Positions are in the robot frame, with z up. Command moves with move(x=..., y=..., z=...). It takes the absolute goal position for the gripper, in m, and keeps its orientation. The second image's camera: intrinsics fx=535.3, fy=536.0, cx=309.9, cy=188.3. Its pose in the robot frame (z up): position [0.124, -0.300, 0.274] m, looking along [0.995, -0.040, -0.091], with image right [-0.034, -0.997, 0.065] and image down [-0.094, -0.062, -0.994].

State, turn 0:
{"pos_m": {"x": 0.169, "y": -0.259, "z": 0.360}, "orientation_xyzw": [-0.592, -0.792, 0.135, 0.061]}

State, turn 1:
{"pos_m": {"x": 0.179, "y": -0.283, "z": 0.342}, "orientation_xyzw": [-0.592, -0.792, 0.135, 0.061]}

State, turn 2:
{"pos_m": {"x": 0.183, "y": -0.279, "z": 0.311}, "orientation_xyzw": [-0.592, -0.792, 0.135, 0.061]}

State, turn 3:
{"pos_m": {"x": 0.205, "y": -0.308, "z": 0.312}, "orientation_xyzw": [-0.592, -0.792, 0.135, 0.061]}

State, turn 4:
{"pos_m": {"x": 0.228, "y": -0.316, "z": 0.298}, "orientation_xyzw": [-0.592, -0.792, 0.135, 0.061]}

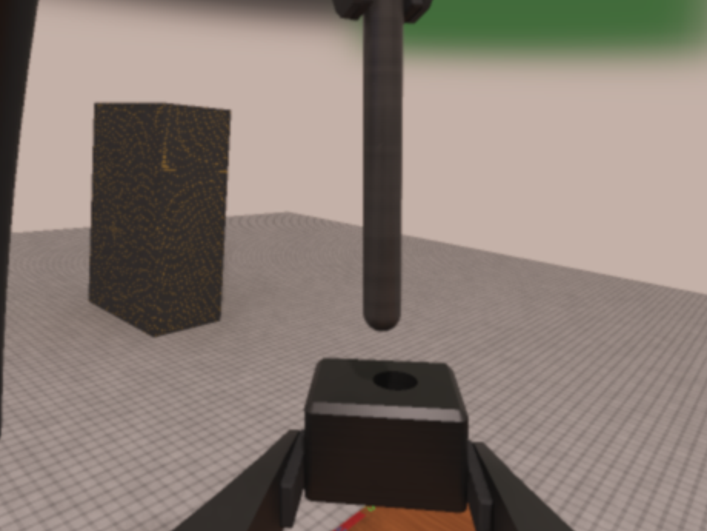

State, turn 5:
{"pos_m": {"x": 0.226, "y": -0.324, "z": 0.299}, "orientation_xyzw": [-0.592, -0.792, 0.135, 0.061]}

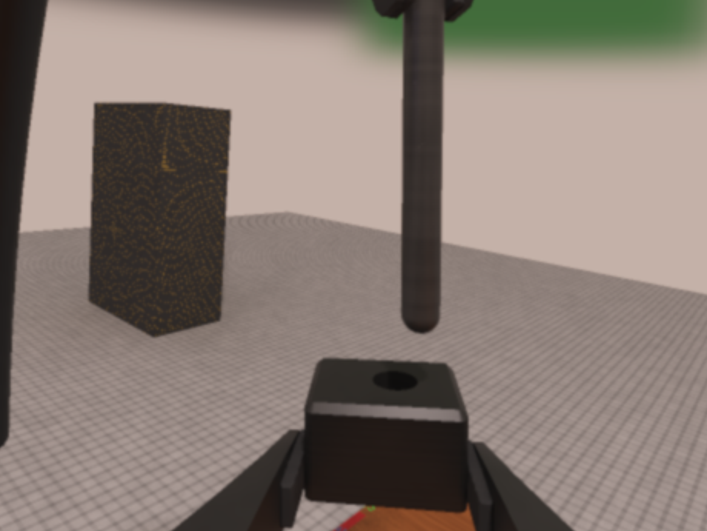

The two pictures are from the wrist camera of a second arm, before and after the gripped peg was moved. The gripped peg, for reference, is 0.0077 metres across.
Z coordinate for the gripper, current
0.299 m
